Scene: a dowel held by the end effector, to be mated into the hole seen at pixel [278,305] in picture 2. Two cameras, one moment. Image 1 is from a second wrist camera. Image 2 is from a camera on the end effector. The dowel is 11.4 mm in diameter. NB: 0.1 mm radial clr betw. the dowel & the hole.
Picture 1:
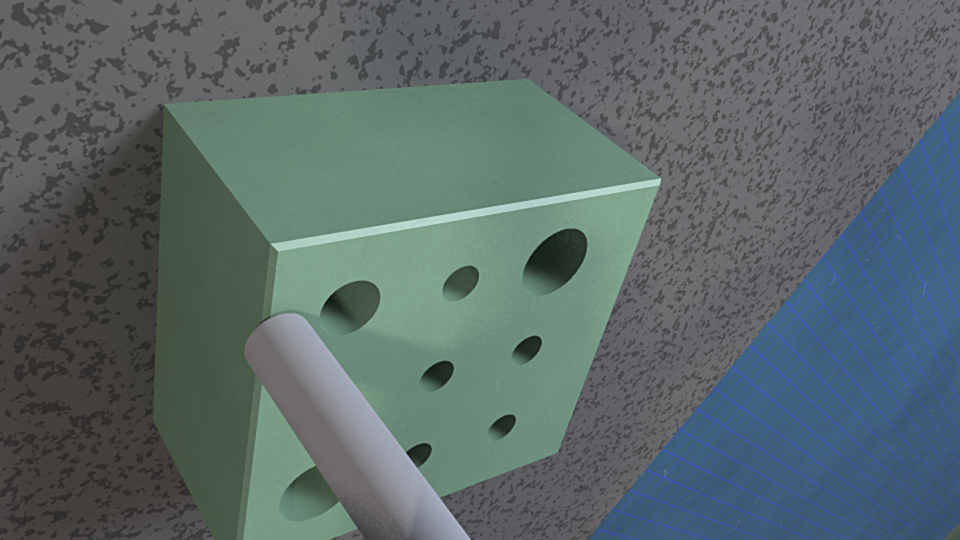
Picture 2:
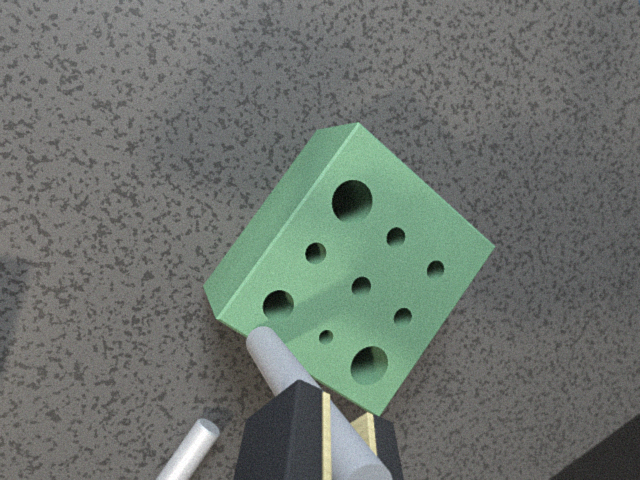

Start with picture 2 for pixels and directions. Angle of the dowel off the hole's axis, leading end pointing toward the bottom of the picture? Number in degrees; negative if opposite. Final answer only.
0.2
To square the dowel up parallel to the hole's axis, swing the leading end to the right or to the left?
Right
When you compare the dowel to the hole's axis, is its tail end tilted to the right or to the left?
Right
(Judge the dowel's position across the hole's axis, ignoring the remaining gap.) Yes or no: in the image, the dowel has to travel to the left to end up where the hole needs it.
No
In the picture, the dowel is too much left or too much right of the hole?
Too much left
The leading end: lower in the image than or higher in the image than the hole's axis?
Lower
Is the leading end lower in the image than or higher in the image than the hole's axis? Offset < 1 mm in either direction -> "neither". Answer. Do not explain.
Lower
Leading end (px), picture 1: [277, 341]
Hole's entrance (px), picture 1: [350, 308]
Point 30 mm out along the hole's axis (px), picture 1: [445, 427]
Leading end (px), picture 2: [261, 341]
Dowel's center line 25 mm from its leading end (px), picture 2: [281, 370]
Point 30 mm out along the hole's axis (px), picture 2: [303, 334]
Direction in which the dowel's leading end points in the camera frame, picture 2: [-0.36, -0.15, 0.92]
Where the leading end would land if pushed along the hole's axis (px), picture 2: [260, 340]
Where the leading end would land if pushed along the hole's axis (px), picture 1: [273, 336]
